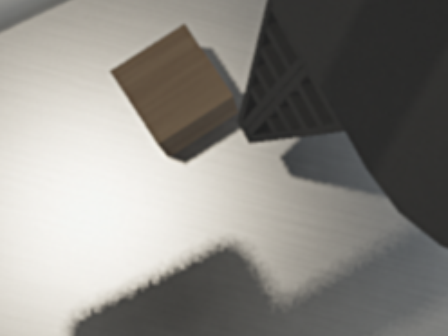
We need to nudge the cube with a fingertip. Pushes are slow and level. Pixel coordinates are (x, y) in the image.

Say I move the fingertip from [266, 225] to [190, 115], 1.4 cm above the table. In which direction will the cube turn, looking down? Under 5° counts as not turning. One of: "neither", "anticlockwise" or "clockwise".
neither
